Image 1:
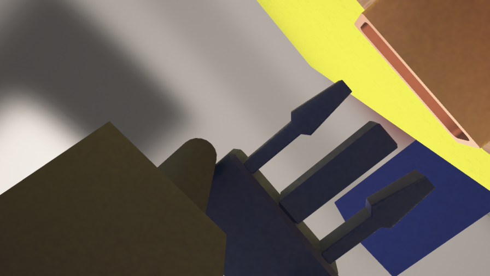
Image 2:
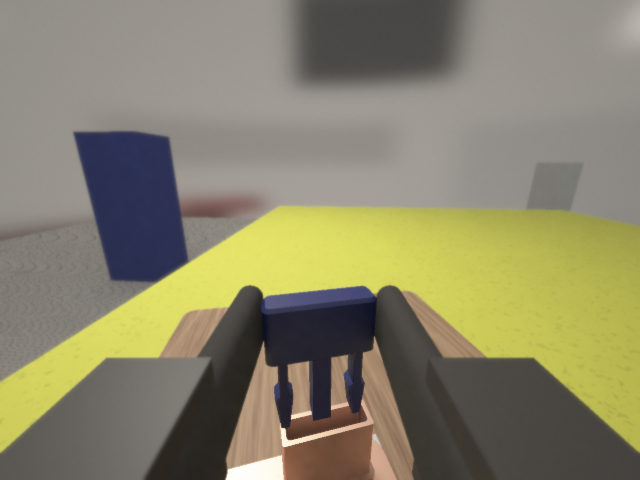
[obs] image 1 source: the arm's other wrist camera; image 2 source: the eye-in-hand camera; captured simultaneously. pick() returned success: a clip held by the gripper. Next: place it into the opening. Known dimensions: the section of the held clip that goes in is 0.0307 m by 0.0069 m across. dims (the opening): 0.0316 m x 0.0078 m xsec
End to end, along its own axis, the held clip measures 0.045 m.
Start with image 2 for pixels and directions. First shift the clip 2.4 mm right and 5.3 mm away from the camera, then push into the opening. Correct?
Yes. It's already straight, so go ahead.
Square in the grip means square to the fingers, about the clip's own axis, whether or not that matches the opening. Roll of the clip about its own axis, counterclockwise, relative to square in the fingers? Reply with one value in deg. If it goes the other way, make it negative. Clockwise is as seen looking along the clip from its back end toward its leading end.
13
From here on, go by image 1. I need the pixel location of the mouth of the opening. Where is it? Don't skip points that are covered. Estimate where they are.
(412, 81)
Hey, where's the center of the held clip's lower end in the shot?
(384, 132)
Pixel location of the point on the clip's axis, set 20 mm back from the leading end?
(307, 192)
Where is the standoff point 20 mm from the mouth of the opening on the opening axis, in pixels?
(336, 143)
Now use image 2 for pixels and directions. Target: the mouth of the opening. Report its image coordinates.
(326, 420)
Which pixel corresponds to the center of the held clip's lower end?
(319, 411)
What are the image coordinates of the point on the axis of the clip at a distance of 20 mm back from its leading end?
(319, 364)
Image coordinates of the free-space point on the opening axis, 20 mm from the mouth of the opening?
(326, 379)
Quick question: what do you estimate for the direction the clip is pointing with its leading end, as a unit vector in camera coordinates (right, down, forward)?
[0.00, 0.96, 0.28]
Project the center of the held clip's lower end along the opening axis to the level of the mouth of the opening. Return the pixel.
(319, 434)
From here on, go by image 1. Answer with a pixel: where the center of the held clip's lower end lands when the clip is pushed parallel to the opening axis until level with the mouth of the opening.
(431, 95)
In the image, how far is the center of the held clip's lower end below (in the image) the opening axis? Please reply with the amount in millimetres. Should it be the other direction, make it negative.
4.5
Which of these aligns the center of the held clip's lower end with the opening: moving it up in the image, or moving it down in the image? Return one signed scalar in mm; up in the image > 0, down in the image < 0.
4.5
